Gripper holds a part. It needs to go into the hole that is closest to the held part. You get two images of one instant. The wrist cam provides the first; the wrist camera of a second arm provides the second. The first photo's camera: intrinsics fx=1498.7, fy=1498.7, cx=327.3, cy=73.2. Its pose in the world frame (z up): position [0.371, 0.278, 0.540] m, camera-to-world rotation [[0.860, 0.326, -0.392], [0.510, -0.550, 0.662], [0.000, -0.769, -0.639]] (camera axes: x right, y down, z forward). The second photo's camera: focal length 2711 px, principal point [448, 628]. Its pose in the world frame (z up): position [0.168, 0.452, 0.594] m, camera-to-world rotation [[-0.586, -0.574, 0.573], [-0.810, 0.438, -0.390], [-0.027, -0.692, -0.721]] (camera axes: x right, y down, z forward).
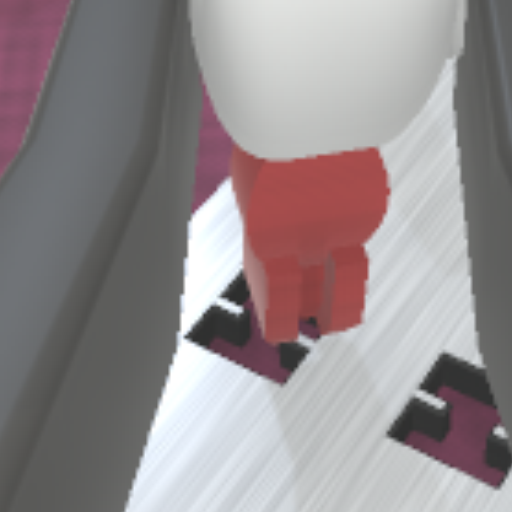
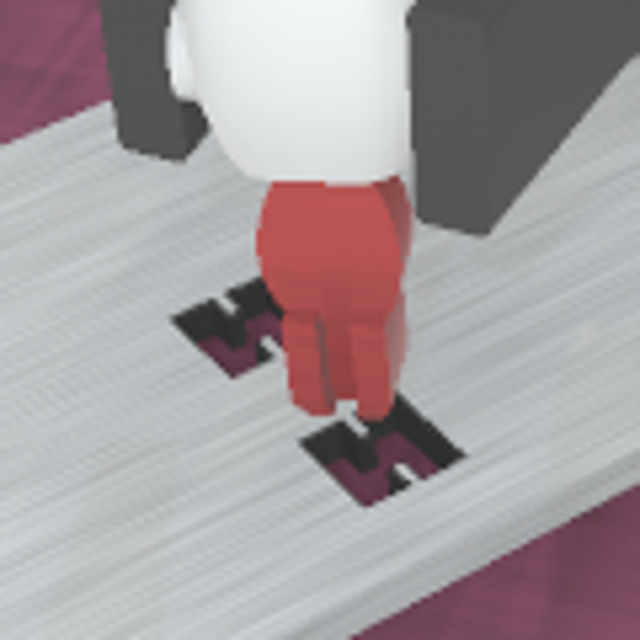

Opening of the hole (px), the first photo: [264, 322]
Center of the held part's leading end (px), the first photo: [300, 309]
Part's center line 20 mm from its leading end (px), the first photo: [310, 155]
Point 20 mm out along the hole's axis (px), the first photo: [258, 167]
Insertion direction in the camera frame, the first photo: [0.00, 0.77, 0.64]
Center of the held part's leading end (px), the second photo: [352, 393]
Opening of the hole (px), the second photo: [381, 449]
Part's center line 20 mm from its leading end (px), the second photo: [331, 203]
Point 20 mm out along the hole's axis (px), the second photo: [370, 271]
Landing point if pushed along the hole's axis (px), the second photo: [354, 426]
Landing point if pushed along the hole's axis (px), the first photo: [300, 337]
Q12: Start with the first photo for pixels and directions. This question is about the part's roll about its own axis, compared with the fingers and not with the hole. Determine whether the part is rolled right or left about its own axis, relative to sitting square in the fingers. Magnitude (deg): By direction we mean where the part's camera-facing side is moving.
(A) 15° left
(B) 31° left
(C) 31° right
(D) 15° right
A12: D
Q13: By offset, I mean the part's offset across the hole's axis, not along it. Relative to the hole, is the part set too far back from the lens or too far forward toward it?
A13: Too far forward toward the lens, 2 mm.
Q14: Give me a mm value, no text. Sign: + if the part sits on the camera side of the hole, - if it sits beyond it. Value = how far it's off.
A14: 2
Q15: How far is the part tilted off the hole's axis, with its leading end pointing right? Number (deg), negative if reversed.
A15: -3
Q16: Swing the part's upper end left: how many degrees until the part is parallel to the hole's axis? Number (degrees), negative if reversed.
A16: 3
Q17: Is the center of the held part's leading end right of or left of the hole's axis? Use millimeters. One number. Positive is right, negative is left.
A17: 3
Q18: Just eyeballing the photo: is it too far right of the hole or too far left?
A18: It's too far right.
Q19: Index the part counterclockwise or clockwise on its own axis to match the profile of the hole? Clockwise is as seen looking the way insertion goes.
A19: Counterclockwise
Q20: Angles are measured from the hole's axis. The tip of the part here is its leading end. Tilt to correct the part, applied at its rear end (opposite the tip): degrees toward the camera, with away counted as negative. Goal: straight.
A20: -3°
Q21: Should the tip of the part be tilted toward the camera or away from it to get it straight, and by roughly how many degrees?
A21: Toward the camera, 3°
